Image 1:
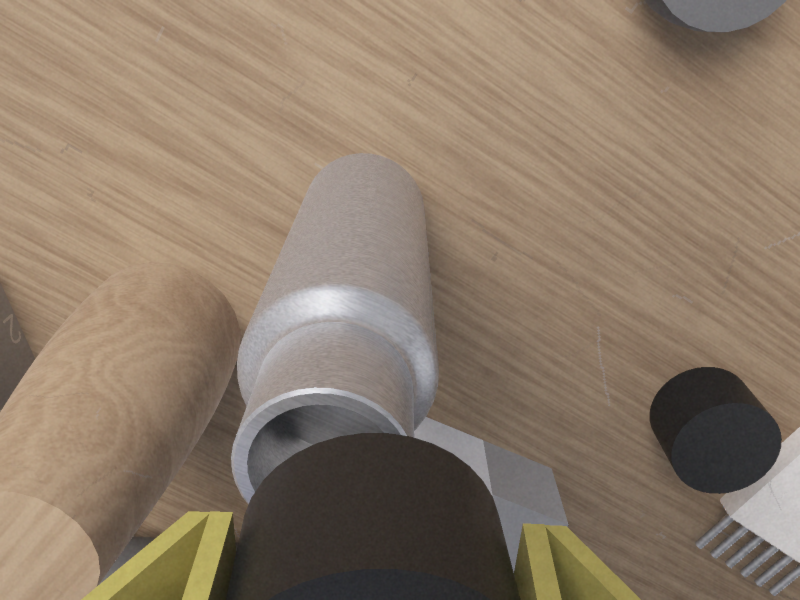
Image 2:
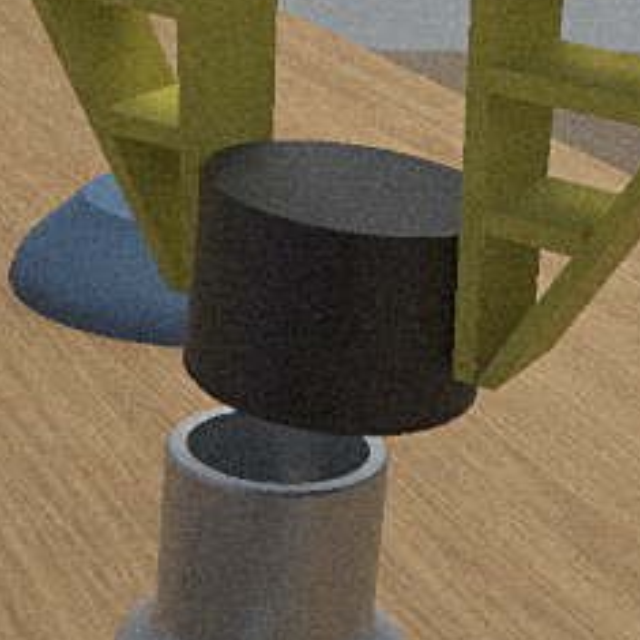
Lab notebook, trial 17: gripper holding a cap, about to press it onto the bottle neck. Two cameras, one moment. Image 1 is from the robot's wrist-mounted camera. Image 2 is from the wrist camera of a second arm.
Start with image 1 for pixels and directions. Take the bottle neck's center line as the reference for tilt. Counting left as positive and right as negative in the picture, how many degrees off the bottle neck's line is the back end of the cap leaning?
-3°
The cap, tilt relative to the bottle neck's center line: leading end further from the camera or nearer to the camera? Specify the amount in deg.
0 deg
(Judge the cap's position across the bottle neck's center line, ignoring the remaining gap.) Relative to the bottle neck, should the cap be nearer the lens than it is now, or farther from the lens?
Nearer
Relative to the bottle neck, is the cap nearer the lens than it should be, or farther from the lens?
Farther
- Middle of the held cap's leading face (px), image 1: (372, 539)
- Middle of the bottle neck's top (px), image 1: (322, 469)
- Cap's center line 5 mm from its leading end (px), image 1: (372, 582)
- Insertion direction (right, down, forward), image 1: [0.00, -0.40, 0.92]
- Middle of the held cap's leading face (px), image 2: (331, 374)
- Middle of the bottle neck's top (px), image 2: (279, 444)
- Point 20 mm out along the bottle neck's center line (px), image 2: (299, 202)
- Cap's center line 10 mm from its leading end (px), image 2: (349, 250)
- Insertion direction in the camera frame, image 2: [-0.12, 0.94, 0.30]
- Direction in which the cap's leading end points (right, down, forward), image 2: [-0.17, 0.93, 0.32]
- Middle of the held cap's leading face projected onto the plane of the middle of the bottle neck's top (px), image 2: (322, 468)
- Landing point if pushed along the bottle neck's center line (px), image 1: (375, 482)
